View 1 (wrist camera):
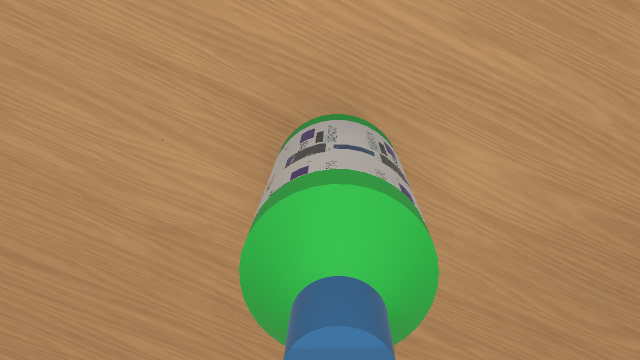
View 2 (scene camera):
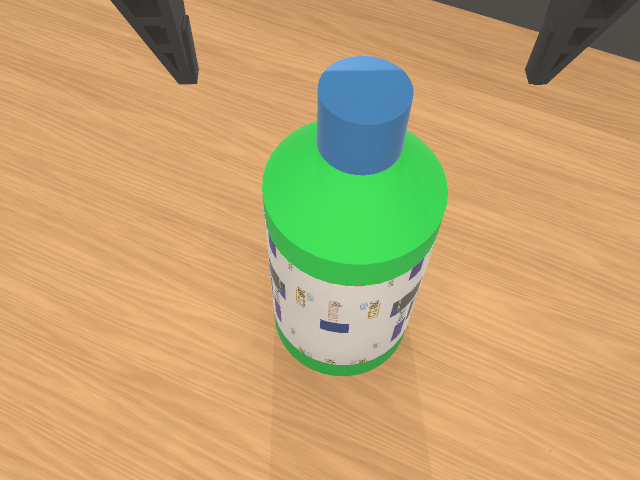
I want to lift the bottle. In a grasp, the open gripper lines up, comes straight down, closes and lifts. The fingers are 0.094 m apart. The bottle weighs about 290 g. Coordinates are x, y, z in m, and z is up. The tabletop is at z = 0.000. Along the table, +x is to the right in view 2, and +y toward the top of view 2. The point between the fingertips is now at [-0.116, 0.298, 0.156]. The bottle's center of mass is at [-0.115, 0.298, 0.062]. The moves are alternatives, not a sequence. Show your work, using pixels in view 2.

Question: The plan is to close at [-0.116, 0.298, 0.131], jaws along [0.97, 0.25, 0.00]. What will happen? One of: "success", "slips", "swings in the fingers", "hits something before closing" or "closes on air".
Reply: Open fingertips: [211, 164] and [493, 112]
Their height above the table: 0.131 m
Way in: clear.
The fingers overlap it by 0.021 m from their tips.
Width at the pads: 0.027 m
Once gripped, the pads press on it head-on.
Weight: about 290 g
Center of mass: [347, 248], 0.001 m horizontally from the middle of where it's gripped
The pads can hold that.
Answer: success

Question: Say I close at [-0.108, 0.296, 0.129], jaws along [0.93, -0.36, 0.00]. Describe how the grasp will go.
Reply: Open fingertips: [249, 106] and [528, 190]
Their height above the table: 0.129 m
Way in: clear.
The fingers overlap it by 0.023 m from their tips.
Width at the pads: 0.028 m
Once gripped, the pads press on it head-on.
Weight: about 290 g
Center of mass: [347, 248], 0.001 m horizontally from the middle of where it's gripped
The pads can hold that.
Answer: It's held firmly, and lifts cleanly.

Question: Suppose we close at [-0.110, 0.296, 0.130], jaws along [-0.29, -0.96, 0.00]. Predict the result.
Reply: Open fingertips: [334, 263] and [407, 47]
Their height above the table: 0.130 m
Way in: clear.
The fingers overlap it by 0.022 m from their tips.
Width at the pads: 0.027 m
Once gripped, the pads press on it about 10° from head-on.
Weight: about 290 g
Center of mass: [347, 248], 0.005 m horizontally from the middle of where it's gripped
The pads can hold that.
Answer: It's held firmly, and lifts cleanly.

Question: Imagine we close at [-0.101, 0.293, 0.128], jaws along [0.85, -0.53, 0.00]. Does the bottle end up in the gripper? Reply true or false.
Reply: Open fingertips: [283, 97] and [544, 221]
Their height above the table: 0.128 m
Way in: clear.
The fingers overlap it by 0.024 m from their tips.
Width at the pads: 0.029 m
Once gripped, the pads press on it about 25° from head-on.
Weight: about 290 g
Center of mass: [347, 248], 0.004 m horizontally from the middle of where it's gripped
The pads can hold that.
Answer: true

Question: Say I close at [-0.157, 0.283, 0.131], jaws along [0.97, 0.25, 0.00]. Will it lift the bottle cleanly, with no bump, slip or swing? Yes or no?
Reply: Open fingertips: [67, 200] and [371, 143]
Their height above the table: 0.131 m
Way in: a finger hits the bottle at [379, 88].
Answer: No

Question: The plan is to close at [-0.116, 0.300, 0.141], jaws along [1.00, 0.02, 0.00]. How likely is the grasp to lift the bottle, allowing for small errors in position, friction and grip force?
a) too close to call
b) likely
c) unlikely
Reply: Open fingertips: [205, 109] and [510, 109]
Their height above the table: 0.141 m
Way in: clear.
The fingers overlap it by 0.011 m from their tips.
Width at the pads: 0.027 m
Once gripped, the pads press on it head-on.
Weight: about 290 g
Center of mass: [347, 248], 0.003 m horizontally from the middle of where it's gripped
The pads can hold that.
Answer: b
